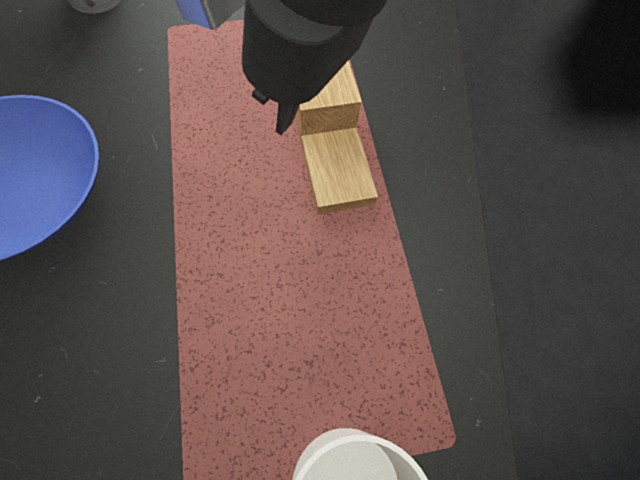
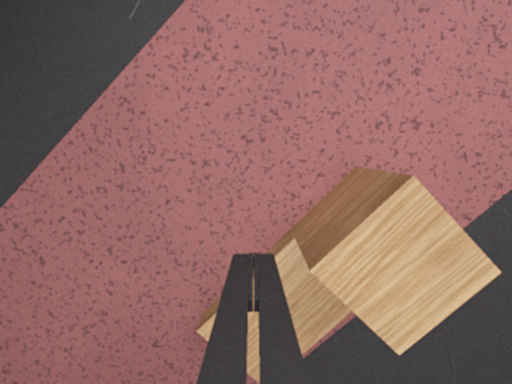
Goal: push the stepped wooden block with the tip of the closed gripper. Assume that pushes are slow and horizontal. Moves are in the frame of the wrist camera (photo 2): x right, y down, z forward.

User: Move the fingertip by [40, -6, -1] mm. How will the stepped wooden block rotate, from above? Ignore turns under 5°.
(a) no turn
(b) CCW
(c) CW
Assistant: c
